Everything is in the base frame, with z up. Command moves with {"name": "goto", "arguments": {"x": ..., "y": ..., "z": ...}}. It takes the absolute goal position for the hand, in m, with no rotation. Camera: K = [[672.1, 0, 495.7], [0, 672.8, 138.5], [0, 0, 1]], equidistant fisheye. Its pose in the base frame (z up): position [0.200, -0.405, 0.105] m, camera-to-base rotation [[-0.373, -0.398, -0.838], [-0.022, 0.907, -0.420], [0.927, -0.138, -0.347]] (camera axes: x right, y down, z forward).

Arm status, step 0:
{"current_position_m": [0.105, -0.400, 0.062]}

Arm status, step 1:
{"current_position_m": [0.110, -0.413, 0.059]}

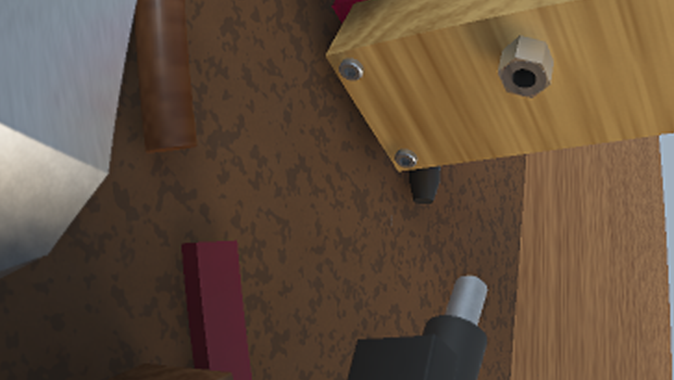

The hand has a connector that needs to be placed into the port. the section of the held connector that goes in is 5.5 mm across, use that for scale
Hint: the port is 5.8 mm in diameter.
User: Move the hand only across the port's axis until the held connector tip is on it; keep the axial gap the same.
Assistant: {"name": "goto", "arguments": {"x": 0.105, "y": -0.411, "z": 0.058}}
